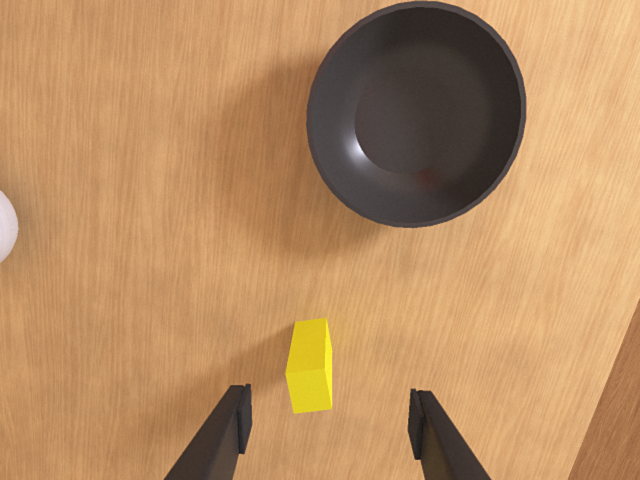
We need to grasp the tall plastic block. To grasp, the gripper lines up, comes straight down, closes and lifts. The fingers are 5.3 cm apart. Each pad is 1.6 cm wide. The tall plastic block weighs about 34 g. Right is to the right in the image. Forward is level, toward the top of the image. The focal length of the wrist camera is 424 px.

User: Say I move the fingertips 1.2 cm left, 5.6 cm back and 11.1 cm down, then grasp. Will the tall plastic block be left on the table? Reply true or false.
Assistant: false

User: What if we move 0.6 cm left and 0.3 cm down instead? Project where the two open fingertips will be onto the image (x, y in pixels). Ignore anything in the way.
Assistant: (235, 397) and (388, 402)

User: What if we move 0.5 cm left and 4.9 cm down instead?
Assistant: (260, 334) and (377, 337)

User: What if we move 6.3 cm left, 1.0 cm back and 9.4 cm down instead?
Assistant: (172, 311) and (265, 313)
